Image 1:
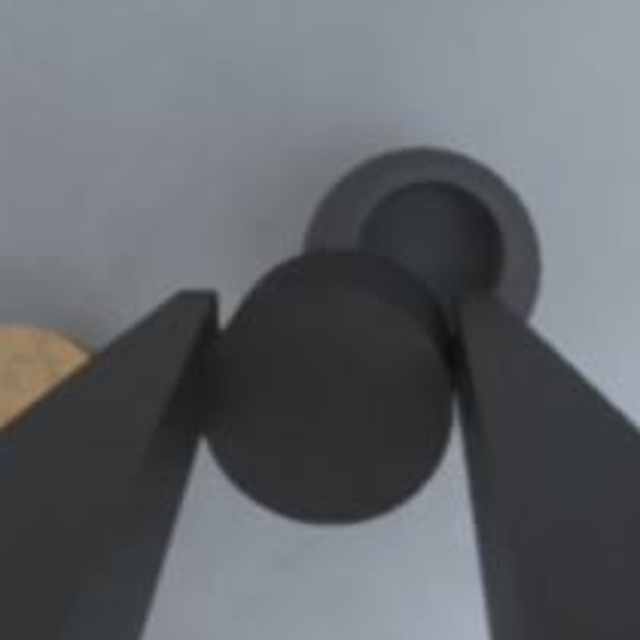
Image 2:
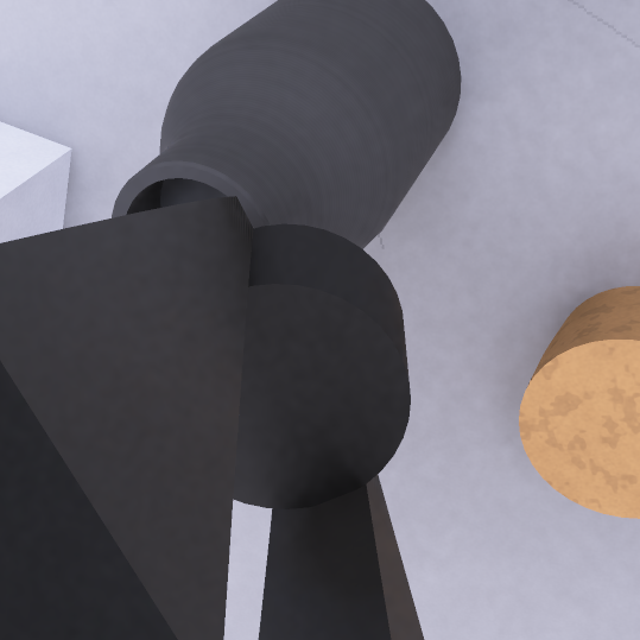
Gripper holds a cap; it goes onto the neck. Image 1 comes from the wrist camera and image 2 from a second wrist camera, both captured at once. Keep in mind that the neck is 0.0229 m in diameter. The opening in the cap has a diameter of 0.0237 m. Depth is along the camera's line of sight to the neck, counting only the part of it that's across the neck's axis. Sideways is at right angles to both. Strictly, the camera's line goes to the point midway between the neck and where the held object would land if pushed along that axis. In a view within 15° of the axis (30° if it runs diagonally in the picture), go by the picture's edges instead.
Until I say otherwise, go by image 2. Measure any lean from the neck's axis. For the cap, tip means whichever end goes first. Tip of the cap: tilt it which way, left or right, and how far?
11° to the right

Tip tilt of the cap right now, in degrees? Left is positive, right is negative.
+11°

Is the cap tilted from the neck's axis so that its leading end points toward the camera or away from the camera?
away

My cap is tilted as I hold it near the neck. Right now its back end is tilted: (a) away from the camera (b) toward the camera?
b

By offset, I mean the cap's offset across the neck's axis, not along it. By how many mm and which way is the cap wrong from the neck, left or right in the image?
15.4 mm right

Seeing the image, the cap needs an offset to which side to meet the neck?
The left
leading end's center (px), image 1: (341, 357)
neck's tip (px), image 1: (431, 254)
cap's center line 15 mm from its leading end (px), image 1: (327, 403)
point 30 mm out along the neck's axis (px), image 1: (445, 236)
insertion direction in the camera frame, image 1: [0.00, 0.01, 1.00]
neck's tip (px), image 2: (191, 248)
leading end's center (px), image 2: (289, 330)
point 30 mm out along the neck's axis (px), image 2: (72, 370)
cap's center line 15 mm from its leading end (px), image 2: (282, 394)
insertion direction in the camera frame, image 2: [0.32, -0.47, 0.82]
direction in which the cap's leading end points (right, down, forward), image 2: [0.04, -0.44, 0.90]
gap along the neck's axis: 9.0 mm
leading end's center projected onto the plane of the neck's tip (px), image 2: (314, 295)
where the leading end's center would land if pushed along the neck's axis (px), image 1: (343, 355)
